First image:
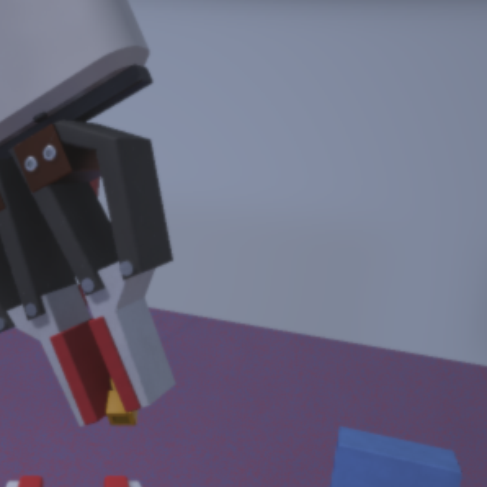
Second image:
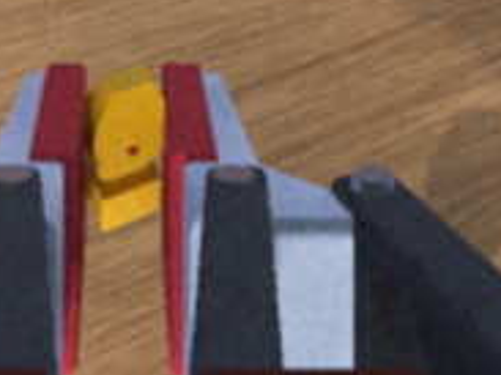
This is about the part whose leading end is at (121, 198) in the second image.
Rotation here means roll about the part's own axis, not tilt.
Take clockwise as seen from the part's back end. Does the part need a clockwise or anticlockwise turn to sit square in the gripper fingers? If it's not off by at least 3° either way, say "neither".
clockwise
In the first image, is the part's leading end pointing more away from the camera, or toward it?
toward
